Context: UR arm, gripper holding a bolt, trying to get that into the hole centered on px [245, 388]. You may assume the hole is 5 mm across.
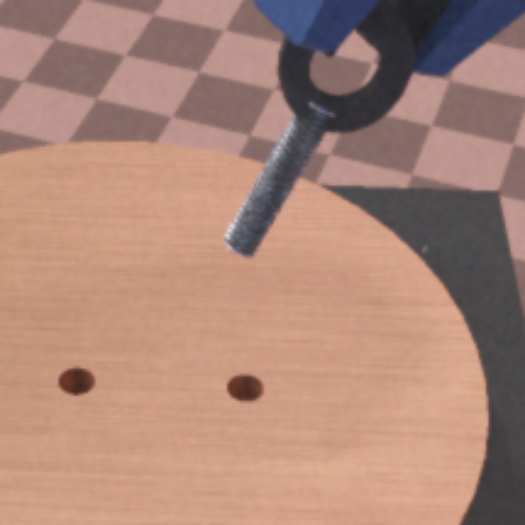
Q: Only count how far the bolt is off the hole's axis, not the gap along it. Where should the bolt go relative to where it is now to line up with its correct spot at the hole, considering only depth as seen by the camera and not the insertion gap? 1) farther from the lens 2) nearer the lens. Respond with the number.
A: 1

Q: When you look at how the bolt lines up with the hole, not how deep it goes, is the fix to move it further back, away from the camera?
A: Yes

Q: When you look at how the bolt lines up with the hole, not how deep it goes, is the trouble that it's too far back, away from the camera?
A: No

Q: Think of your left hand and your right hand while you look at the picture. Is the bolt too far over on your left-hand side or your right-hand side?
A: It's too far over on the left-hand side.

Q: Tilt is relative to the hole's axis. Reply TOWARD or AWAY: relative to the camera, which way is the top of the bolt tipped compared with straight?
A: AWAY

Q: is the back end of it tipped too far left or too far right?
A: right

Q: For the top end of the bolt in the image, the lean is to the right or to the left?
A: right

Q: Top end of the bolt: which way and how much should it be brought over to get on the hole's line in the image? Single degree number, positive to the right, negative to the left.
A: -22°
